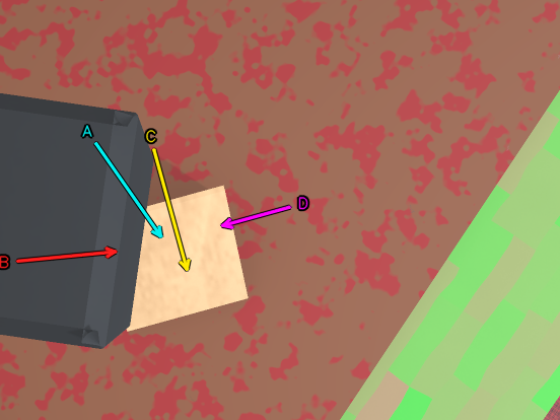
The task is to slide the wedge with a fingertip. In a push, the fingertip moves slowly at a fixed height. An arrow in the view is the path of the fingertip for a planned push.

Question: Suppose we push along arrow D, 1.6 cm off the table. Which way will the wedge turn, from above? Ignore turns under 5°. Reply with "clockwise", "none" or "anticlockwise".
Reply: none
